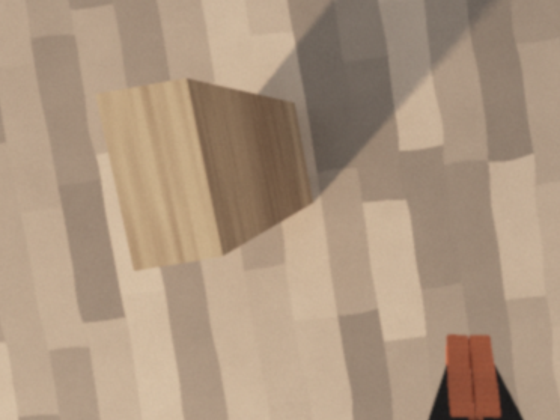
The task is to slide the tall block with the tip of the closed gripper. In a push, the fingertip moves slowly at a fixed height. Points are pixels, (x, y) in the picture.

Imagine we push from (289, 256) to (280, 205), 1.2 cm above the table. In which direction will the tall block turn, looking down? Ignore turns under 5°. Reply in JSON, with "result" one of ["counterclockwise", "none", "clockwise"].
{"result": "none"}
